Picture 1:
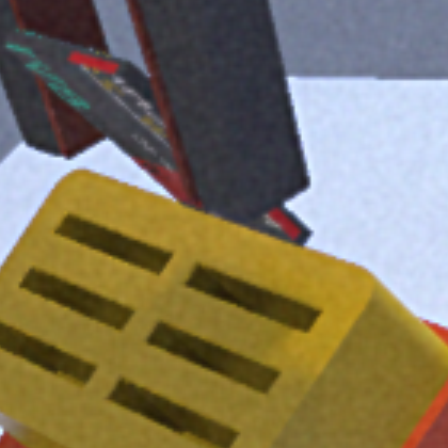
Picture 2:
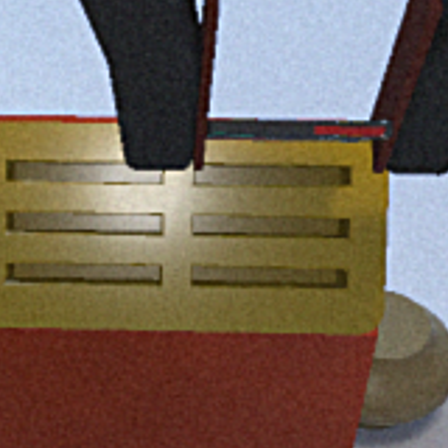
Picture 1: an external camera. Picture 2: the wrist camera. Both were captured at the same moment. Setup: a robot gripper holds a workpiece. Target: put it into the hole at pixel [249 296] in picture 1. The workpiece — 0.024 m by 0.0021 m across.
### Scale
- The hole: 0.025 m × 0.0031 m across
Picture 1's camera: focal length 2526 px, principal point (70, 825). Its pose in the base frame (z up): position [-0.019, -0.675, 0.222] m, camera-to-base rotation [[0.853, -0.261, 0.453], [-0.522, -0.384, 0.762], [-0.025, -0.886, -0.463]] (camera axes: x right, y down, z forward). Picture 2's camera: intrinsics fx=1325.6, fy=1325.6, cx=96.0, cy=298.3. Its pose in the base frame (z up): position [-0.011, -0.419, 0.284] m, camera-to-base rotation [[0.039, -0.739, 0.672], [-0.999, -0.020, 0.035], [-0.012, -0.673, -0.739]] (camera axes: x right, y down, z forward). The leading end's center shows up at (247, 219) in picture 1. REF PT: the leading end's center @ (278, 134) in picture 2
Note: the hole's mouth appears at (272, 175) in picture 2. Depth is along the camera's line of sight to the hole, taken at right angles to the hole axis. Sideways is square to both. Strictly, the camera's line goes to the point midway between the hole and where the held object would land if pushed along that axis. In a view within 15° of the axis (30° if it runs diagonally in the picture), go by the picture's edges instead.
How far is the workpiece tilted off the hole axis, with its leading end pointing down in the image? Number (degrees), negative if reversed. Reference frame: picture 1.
-1
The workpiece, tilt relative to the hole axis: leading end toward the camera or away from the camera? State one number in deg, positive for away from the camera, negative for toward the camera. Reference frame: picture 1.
0
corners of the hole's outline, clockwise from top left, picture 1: (196, 262), (321, 309), (305, 332), (182, 283)
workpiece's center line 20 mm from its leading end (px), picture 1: (135, 117)
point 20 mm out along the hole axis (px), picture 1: (141, 197)
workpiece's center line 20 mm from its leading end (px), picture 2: (291, 130)
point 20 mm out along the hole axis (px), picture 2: (286, 174)
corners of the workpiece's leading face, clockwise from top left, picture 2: (200, 126), (356, 128), (356, 142), (200, 139)
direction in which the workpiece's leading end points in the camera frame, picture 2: [0.04, -0.10, 0.99]
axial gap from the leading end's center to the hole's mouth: 6.5 mm
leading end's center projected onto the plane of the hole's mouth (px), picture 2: (274, 135)
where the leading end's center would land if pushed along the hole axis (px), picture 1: (280, 251)
